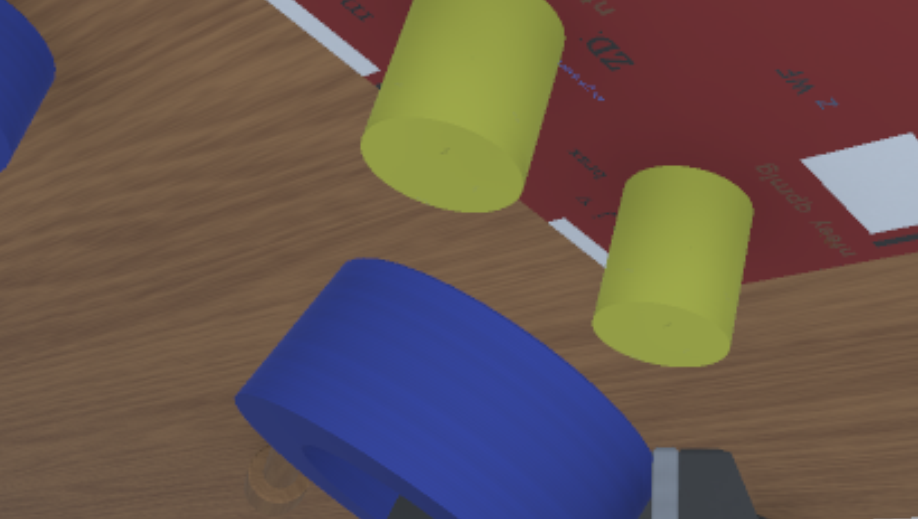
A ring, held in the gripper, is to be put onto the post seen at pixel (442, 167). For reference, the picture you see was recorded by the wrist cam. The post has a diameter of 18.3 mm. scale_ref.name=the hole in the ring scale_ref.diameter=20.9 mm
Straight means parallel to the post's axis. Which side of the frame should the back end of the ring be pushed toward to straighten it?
Right
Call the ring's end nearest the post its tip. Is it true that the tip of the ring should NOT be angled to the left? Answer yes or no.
no
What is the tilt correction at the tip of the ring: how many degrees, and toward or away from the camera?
7.0° away from the camera
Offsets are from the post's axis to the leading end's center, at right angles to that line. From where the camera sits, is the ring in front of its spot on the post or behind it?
in front
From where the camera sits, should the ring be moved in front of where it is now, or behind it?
behind
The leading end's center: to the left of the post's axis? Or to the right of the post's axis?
right
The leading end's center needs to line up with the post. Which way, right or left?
left
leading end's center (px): [498, 380]
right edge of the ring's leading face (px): [654, 489]
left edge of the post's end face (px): [360, 142]
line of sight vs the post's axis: 59.7°
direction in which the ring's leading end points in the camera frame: [0.52, -0.74, 0.42]
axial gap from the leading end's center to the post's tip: 27.5 mm
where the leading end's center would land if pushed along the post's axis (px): [564, 138]
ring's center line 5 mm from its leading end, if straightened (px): [484, 431]
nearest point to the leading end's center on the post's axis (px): [367, 394]
